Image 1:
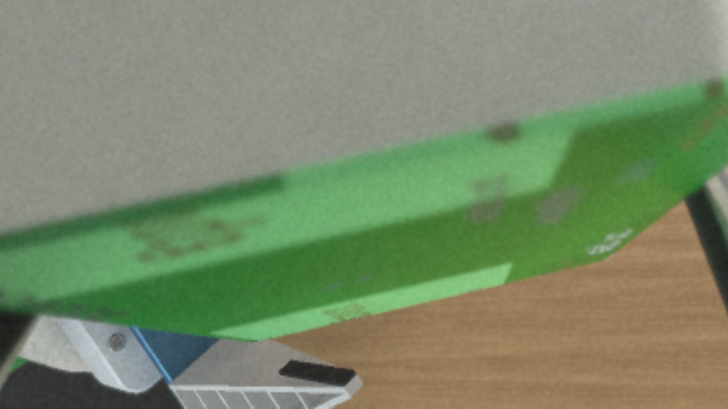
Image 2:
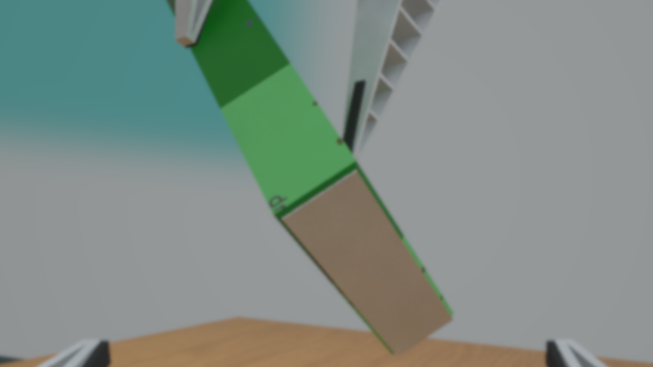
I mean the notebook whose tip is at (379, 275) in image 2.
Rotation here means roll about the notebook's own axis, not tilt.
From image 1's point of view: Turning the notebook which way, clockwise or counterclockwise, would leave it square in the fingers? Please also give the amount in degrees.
Clockwise, 12°

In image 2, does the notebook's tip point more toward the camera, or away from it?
Toward
